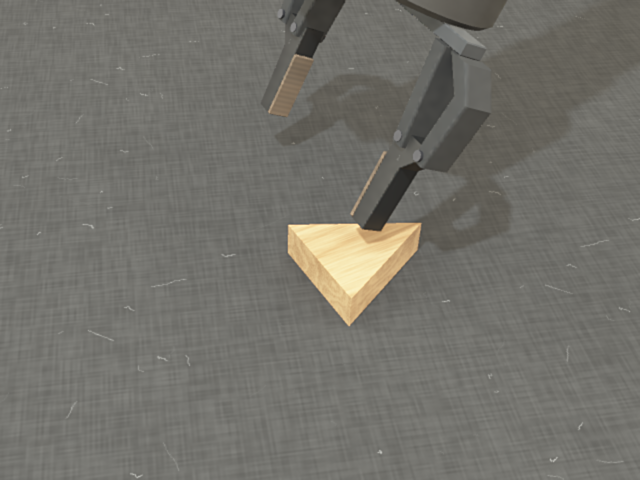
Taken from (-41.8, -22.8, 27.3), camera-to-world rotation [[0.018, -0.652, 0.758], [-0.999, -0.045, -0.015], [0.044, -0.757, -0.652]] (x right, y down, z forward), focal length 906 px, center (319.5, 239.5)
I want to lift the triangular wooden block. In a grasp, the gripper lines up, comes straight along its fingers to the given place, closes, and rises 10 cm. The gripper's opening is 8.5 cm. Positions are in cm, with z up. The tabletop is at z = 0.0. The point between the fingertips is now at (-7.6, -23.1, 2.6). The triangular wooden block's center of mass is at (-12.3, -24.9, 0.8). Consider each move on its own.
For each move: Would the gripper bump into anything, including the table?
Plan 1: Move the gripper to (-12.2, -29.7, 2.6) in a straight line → No.
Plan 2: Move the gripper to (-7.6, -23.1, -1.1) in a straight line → Yes.
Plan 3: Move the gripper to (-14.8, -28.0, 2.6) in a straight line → No.
